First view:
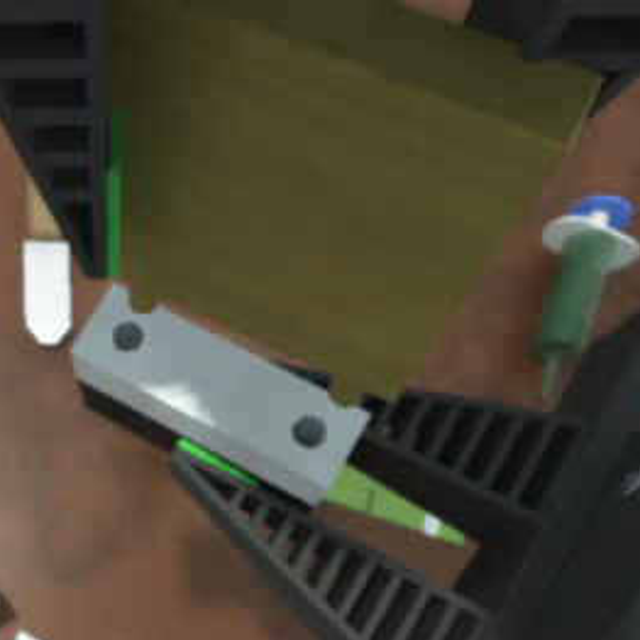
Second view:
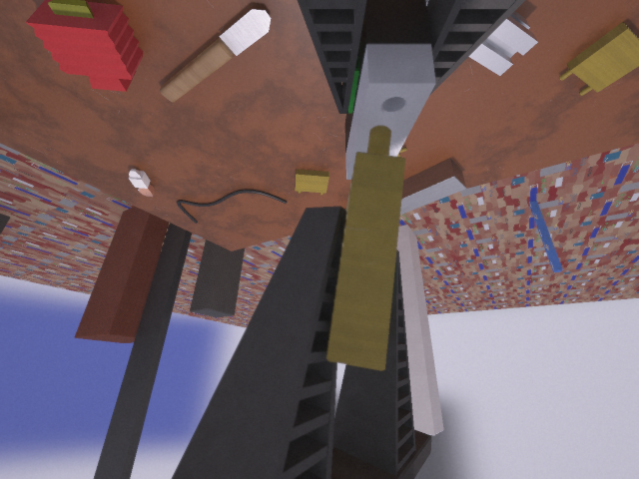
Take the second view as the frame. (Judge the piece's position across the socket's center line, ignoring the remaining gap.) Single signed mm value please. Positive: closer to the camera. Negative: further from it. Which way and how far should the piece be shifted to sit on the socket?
-2.4
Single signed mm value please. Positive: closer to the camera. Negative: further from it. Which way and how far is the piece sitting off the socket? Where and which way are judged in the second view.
2.4
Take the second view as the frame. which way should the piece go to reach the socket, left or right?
right
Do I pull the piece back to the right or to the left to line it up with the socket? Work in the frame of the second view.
right
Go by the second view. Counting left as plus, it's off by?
2.7 mm
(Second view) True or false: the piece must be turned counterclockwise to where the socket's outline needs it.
False
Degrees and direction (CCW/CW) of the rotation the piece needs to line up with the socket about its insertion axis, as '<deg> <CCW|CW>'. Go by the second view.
2 CW
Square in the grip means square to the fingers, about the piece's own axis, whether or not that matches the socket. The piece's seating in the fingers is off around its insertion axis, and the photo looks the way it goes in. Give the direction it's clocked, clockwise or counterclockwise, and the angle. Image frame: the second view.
clockwise, 30°
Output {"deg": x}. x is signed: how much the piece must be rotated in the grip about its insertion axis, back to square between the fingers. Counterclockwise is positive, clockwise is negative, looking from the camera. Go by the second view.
{"deg": 30}
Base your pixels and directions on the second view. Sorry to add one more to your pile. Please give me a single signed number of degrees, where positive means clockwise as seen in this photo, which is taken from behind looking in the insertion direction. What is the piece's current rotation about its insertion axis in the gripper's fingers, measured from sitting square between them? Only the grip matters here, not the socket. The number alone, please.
30
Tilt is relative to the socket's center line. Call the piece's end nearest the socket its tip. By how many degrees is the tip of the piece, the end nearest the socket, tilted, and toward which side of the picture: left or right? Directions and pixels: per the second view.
9° to the right
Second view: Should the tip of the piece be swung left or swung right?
It should be swung left.
